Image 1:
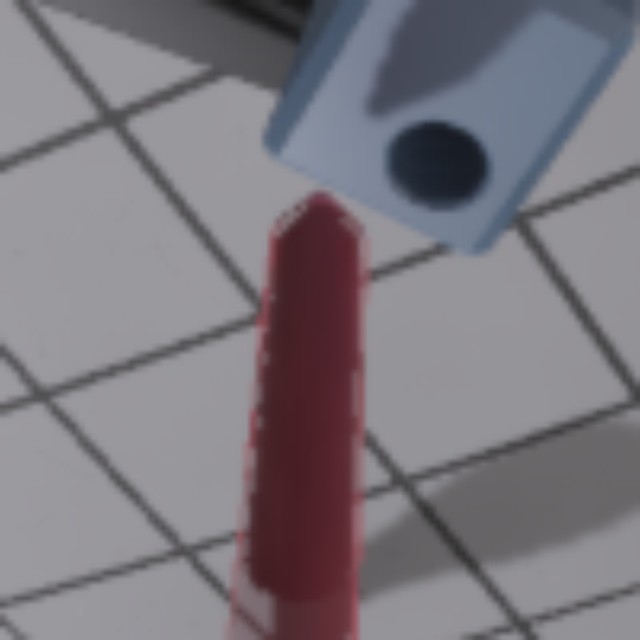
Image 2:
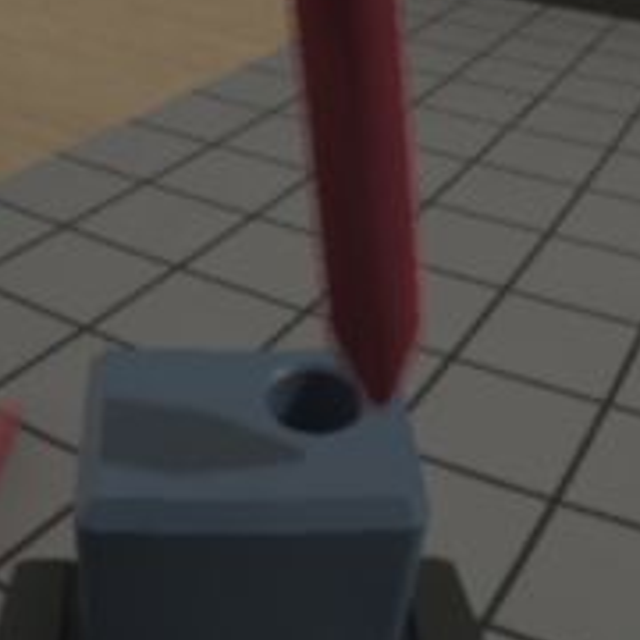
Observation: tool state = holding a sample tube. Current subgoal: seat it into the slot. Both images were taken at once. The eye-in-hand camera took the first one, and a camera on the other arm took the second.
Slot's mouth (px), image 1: (437, 166)
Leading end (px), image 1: (320, 200)
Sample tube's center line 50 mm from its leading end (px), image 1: (295, 589)
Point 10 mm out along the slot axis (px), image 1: (420, 233)
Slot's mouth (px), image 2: (314, 397)
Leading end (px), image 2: (381, 406)
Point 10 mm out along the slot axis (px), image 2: (323, 312)
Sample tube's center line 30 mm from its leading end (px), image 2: (351, 65)
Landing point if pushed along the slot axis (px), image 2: (372, 459)
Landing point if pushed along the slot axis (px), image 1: (334, 158)
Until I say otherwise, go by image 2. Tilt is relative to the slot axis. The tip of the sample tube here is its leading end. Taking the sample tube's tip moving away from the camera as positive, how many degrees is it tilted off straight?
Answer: -4.3°
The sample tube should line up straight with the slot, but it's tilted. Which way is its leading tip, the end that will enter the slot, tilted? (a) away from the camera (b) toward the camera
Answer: b
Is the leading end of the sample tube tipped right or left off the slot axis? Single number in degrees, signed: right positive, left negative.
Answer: 10.1
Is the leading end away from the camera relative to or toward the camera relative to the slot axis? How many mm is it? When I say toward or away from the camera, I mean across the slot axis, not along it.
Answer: Toward, 7 mm
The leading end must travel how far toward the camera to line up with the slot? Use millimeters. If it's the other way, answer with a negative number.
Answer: -7
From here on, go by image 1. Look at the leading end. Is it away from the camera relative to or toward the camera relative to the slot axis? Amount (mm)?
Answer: Away, 2 mm
